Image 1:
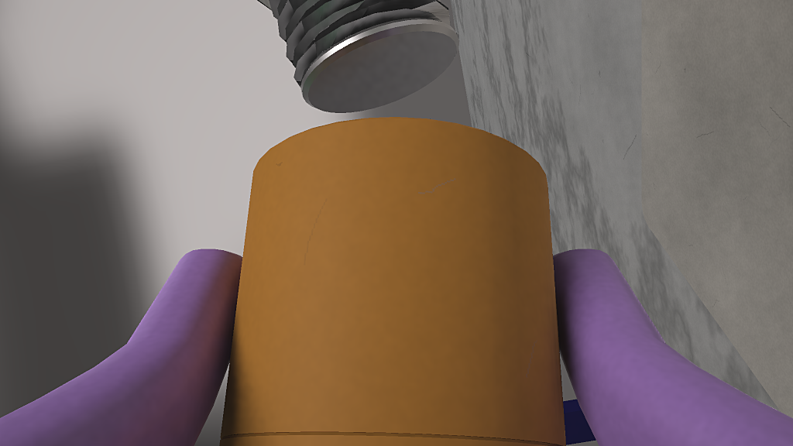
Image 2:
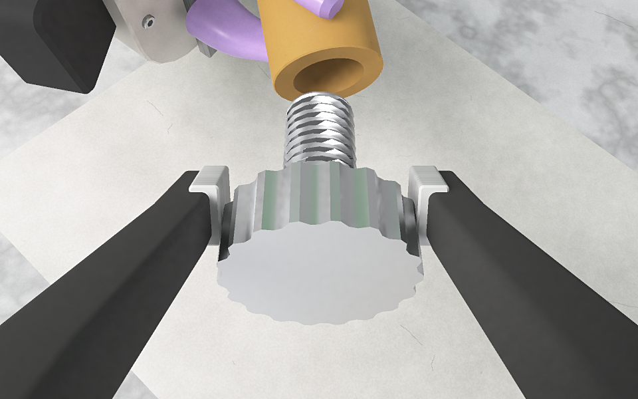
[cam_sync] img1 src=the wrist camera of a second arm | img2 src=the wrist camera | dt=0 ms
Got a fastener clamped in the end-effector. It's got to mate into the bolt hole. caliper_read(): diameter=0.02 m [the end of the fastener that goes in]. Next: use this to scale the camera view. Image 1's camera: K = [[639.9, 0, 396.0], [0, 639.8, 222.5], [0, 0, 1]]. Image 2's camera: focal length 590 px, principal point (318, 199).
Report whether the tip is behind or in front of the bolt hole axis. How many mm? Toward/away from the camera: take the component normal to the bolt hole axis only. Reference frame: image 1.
In front, 5.1 mm
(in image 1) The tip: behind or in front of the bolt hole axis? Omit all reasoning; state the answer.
In front
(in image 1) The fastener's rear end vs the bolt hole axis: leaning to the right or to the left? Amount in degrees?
Left, 21°
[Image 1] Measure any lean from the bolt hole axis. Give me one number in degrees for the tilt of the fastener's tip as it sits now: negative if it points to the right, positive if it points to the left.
-21°
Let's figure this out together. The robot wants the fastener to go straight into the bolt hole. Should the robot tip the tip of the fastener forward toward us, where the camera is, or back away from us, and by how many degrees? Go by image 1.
Forward toward us, 11 degrees.
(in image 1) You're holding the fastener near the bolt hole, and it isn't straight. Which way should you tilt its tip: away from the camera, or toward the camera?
toward
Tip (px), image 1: (383, 75)
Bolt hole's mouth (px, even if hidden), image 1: (399, 191)
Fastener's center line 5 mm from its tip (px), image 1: (369, 38)
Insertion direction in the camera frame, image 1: [-0.03, 0.93, -0.38]
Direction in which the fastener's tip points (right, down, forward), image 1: [0.33, 0.93, -0.18]
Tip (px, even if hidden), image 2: (319, 114)
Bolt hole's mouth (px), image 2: (328, 77)
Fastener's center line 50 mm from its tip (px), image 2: (319, 264)
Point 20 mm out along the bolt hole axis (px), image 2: (341, 138)
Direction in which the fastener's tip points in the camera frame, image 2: [0.00, -0.79, 0.61]
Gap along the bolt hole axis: 12.4 mm
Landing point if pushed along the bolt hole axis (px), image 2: (311, 76)
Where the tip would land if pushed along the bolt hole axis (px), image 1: (379, 171)
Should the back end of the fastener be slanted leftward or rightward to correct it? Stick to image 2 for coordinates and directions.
It should be slanted rightward.
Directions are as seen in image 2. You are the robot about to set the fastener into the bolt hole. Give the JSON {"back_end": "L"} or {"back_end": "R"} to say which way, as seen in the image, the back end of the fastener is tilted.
{"back_end": "L"}
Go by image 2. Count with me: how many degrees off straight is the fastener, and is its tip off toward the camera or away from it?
22 degrees, away from the camera.
